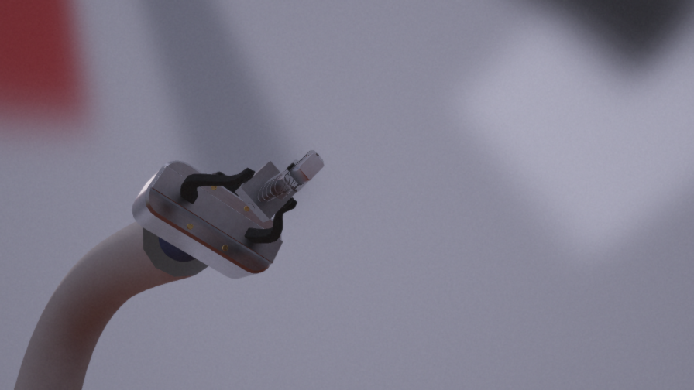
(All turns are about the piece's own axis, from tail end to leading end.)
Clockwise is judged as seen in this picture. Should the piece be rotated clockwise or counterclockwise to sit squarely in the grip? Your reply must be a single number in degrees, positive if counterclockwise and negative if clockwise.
16
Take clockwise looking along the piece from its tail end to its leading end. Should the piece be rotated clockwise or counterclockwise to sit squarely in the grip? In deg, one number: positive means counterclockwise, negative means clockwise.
-16
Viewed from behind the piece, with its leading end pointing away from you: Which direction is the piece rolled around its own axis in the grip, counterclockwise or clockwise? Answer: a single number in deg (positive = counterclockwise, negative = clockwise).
16
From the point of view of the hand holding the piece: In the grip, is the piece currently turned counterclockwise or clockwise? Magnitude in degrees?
counterclockwise, 16°
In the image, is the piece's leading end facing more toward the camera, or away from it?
toward
